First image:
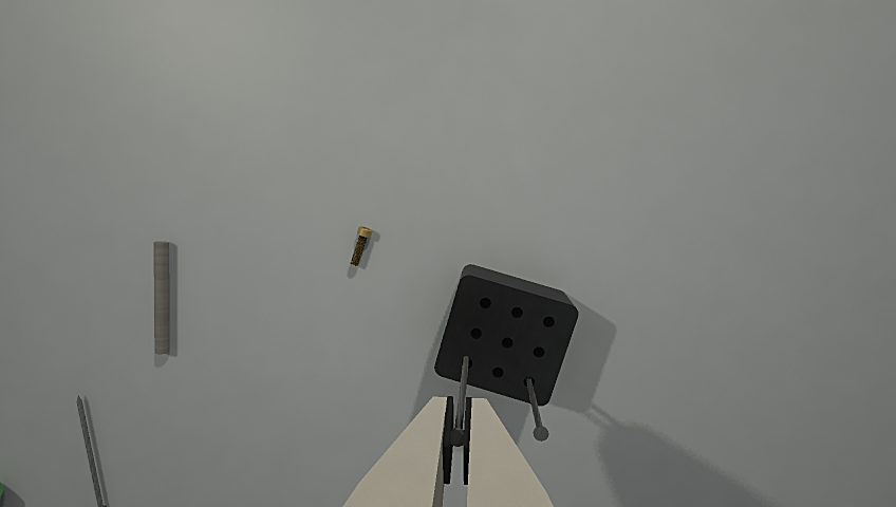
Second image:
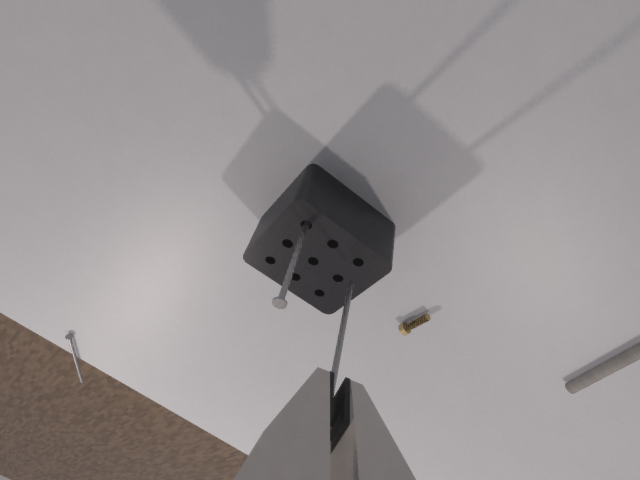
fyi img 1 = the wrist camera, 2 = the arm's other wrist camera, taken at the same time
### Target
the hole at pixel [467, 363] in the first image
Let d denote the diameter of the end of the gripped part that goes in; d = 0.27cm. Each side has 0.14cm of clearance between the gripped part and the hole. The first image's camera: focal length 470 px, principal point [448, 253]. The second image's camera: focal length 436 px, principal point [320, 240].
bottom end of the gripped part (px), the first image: [466, 356]
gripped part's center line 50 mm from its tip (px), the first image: [461, 401]
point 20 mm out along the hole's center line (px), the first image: [465, 379]
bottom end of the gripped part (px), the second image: [351, 278]
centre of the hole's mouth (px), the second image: [358, 262]
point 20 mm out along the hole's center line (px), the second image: [353, 291]
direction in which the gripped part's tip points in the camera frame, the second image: [0.18, -0.63, 0.75]
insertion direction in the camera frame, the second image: [0.18, -0.63, 0.76]
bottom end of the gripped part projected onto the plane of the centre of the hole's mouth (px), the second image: [353, 269]
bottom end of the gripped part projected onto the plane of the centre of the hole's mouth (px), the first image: [466, 351]

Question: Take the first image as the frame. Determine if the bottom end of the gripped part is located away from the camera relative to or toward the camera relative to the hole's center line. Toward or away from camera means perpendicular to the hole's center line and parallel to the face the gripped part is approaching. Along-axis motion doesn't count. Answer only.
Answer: toward
